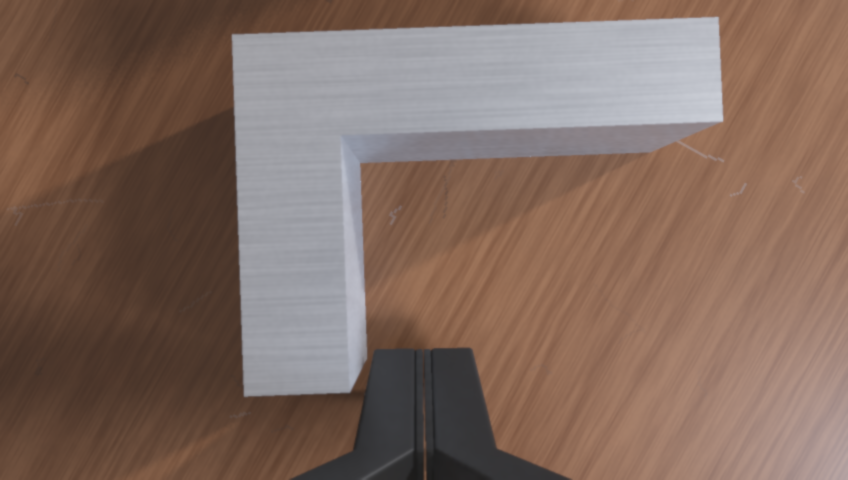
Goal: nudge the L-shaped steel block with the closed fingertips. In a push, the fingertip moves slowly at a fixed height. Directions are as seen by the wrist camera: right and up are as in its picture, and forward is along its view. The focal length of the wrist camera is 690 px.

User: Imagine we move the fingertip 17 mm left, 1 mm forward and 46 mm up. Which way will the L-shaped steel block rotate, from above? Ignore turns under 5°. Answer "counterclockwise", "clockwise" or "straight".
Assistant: clockwise

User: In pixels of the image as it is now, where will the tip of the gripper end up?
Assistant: (333, 136)

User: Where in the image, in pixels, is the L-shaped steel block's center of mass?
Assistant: (415, 157)

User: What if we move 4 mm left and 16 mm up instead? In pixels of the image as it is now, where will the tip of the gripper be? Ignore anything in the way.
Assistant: (404, 296)
